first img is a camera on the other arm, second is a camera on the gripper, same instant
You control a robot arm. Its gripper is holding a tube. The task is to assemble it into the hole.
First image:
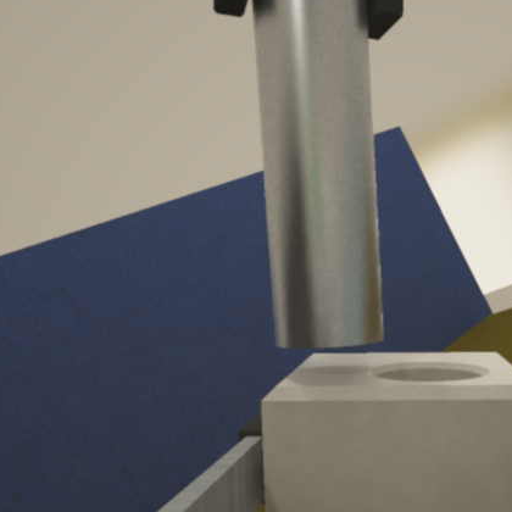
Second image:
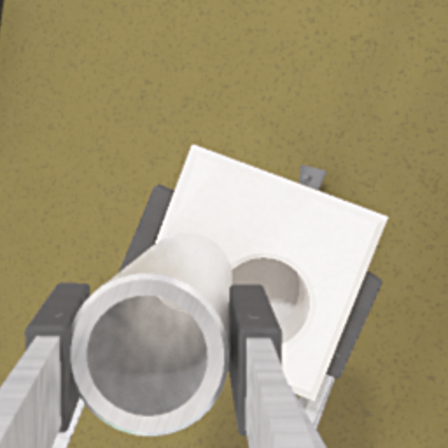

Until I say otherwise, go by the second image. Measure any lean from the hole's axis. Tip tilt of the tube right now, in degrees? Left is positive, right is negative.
-2°
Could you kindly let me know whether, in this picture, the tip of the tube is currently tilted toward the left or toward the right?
The tip is tilted toward the right.
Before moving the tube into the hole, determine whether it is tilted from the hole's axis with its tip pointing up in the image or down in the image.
down
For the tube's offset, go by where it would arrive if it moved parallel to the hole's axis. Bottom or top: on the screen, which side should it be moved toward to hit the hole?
bottom
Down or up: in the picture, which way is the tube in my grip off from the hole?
up
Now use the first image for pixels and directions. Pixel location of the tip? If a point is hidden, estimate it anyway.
(330, 342)
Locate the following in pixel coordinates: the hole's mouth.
(428, 370)
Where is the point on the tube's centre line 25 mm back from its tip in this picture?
(322, 206)
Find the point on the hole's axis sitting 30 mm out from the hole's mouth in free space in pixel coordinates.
(428, 208)
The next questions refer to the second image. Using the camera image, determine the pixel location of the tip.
(186, 278)
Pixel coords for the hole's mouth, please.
(263, 303)
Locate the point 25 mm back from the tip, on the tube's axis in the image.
(178, 293)
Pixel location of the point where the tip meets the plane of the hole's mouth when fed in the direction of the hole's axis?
(187, 274)
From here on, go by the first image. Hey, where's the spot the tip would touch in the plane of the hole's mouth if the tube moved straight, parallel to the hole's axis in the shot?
(330, 371)
